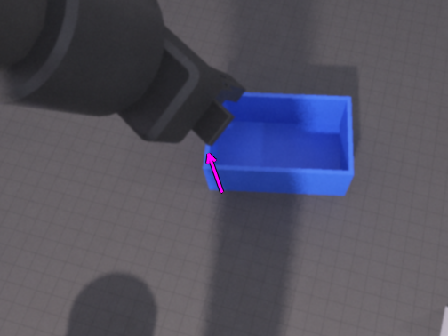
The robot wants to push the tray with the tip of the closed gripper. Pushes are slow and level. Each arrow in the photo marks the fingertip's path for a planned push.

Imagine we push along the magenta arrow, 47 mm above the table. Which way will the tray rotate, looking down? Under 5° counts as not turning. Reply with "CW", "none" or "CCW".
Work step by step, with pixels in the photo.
The push goes from (221, 191) to (208, 154).
In the photo, it goes mostly up.
The center of mass is at (278, 146). Projected to the push's height, it's at (279, 135).
The push's line passes left of the center of mass.
Pushing up, left of the center of mass, turns it clockwise.
Answer: CW
